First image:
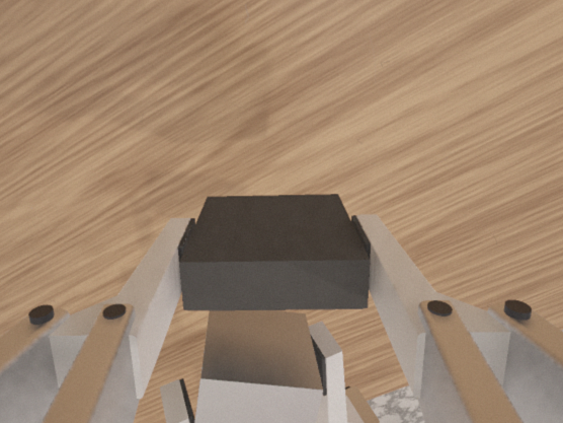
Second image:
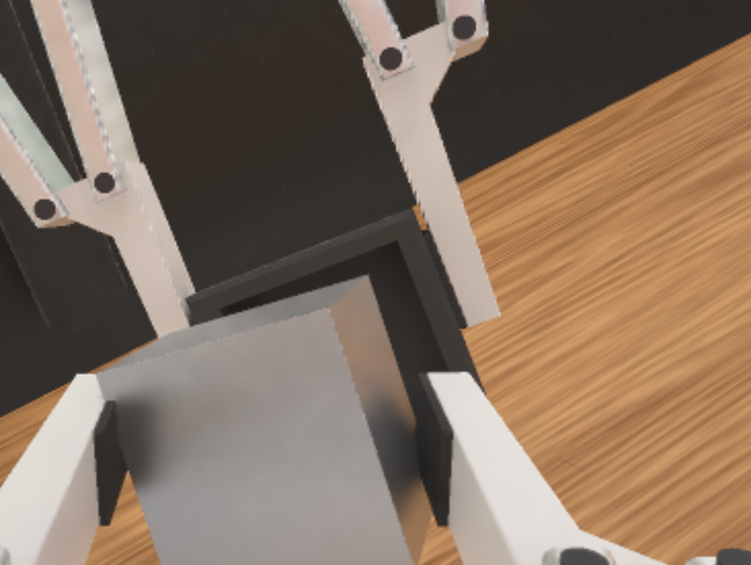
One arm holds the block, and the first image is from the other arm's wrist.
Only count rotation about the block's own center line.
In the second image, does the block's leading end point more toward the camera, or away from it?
away
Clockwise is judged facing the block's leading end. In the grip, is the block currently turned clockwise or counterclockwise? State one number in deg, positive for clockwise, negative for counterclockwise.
19
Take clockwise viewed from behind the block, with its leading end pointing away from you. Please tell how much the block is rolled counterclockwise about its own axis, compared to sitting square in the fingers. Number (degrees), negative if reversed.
19
